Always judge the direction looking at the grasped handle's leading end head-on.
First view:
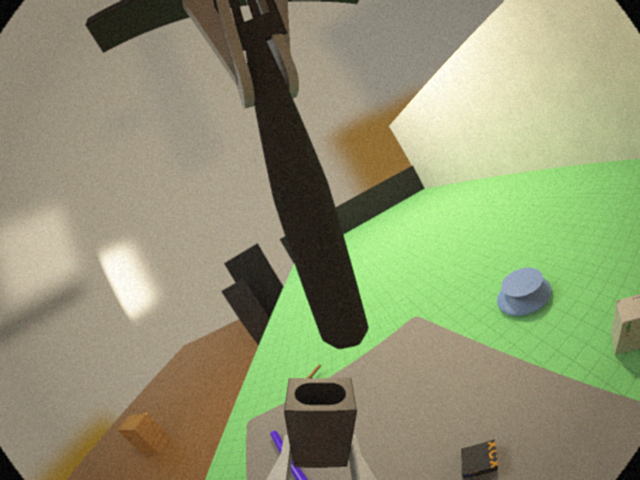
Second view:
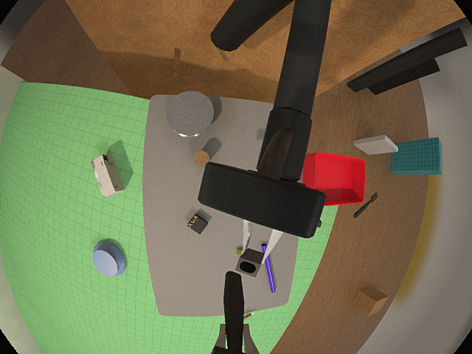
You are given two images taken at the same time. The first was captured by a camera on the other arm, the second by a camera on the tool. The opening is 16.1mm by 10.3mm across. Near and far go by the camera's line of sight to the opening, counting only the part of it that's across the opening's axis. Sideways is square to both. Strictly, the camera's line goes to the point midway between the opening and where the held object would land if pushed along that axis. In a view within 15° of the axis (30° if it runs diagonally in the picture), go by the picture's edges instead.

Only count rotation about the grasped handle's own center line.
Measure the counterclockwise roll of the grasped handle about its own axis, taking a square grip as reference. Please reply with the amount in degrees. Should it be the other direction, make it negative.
24.3
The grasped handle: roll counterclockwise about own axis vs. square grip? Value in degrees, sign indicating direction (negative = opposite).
24.3
